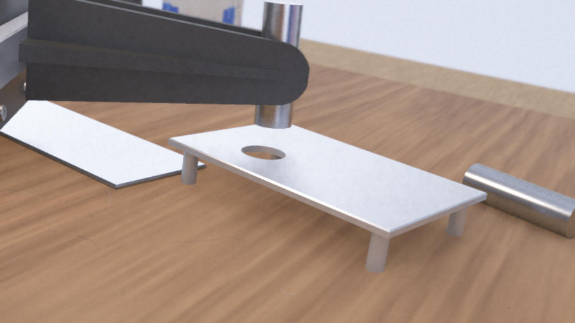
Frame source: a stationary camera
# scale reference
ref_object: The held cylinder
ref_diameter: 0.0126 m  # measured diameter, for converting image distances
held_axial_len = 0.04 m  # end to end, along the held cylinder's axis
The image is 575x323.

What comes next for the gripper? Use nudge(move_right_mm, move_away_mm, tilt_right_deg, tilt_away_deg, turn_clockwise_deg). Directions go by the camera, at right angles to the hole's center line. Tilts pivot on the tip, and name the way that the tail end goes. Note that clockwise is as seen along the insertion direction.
nudge(-1.8, -14.5, 2, -2, 0)
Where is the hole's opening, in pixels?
(263, 152)
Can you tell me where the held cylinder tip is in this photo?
(272, 124)
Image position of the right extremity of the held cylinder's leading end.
(291, 126)
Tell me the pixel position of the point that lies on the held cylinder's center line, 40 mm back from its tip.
(283, 2)
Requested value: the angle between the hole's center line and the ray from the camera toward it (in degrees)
73 deg
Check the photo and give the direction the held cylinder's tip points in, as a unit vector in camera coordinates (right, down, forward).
[-0.09, 0.96, 0.26]
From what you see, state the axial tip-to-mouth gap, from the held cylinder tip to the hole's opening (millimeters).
5.8 mm
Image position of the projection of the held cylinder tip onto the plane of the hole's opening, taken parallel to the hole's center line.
(270, 140)
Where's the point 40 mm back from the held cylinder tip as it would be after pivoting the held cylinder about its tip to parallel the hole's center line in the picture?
(288, 3)
